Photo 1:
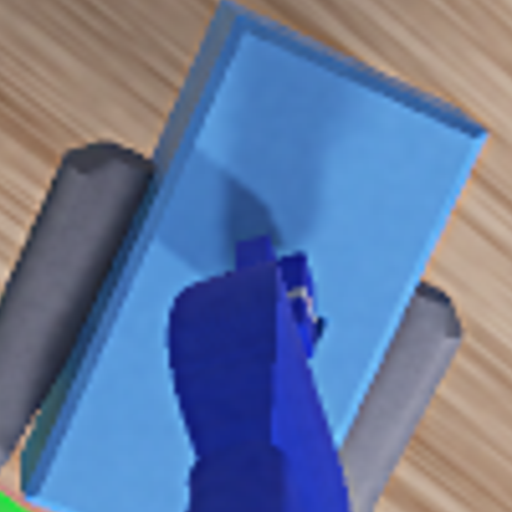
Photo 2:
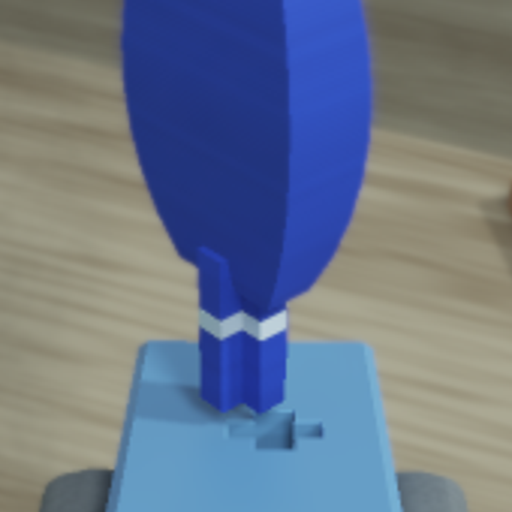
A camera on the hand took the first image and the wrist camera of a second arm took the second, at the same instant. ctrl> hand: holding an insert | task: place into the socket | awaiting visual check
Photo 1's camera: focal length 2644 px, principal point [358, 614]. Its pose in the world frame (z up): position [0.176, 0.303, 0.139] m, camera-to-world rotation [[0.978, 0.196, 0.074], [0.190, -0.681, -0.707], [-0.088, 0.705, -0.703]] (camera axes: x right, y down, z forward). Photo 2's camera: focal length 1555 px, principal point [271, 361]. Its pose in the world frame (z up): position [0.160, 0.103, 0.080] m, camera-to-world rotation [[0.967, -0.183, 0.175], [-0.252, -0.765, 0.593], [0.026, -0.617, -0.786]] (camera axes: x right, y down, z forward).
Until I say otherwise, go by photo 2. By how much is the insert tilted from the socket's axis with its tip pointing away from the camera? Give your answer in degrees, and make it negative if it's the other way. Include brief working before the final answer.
If it were straight, the insert would be seen about 67° from end-on
It's seen about 54° from end-on
Its tail end leans 67 - 54 = 13° nearer to the camera, so its tip points further from the camera
So: 13
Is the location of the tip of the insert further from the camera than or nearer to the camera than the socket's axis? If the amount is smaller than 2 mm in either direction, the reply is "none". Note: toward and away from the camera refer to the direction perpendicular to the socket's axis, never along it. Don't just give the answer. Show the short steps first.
Photo 2: tip at [243, 389], socket at [273, 428]
Photo 1: tip at [265, 277], socket at [275, 319]
Let g be the gap along the axis, d the offset away from photo 2's camera, and s the offset to the right in photo 2
s ≈ -2.4 mm
In photo 2 it looks 3.1 mm out along the axis: 0.91 g + 0.42 d = 3.1
In photo 1 it looks 0.7 mm across the axis (right is positive): 0.77 d + 0.64 s = 0.7
Solving: g = 2.1 mm, d = 2.9 mm
So: Further
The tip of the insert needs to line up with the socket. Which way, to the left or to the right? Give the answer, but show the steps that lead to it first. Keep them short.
Tip at [243, 389], socket at [273, 428]
Gap along the axis ≈ 2.1 mm
Pushed straight in, it lands at [243, 413]
Its miss has a component of 30.2 px to the left
Scale that way ≈ 12.43 px/mm
Offset = 30.2 / 12.43 = 2.4 mm
So: Right
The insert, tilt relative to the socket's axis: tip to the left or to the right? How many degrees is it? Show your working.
Tip at [243, 389]
30 mm back along its center line: [242, 43]
If it were straight, that would be at [245, 14]
The difference has a component of 1.9 px to the left
At about 13.97 px/mm, that's 1.9 / 13.97 = 0.1 mm
Its tail end leans asin(0.1 / 30) = 0° that way
So: 0 degrees
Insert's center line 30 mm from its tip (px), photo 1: [261, 451]
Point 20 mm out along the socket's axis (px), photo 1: [303, 375]
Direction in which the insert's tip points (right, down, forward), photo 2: [-0.01, 0.81, 0.58]
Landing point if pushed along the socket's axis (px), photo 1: [263, 272]
